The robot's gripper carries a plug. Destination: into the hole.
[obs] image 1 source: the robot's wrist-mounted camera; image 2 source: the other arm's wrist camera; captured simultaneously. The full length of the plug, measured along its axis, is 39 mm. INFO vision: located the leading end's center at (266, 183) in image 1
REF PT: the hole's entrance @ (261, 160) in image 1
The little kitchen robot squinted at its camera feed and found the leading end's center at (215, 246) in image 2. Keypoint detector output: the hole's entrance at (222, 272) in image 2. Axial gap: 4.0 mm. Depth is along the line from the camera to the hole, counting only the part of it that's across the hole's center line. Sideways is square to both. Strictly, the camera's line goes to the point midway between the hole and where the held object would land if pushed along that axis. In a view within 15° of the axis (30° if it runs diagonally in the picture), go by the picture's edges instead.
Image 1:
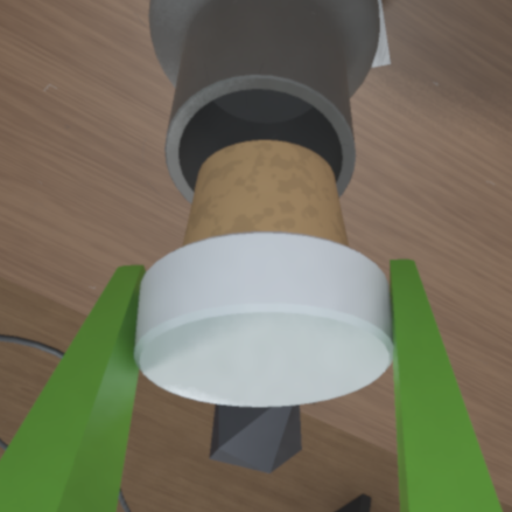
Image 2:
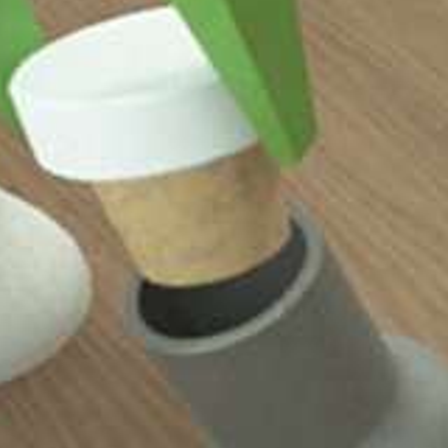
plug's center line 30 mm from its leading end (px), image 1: (266, 319)
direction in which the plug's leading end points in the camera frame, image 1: [-0.05, -0.87, 0.49]
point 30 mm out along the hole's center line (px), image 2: (142, 152)
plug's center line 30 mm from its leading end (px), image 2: (164, 96)
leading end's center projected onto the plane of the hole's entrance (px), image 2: (225, 260)
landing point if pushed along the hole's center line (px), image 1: (267, 171)
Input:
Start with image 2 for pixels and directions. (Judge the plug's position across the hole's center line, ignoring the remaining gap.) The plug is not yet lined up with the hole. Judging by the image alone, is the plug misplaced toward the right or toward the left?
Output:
Toward the right
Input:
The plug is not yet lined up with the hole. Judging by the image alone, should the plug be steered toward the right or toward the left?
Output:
Toward the left
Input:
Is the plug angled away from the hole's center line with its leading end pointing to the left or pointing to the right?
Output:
left
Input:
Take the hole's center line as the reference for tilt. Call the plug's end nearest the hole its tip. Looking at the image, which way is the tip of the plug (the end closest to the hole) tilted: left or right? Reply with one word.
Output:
left
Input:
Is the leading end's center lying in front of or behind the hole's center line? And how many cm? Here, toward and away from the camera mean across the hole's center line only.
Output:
behind, 0.25 cm
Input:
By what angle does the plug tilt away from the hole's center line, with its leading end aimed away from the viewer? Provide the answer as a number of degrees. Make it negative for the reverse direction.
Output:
-10
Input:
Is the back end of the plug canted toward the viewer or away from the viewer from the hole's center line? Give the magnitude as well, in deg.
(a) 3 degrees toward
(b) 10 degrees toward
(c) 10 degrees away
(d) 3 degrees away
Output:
c
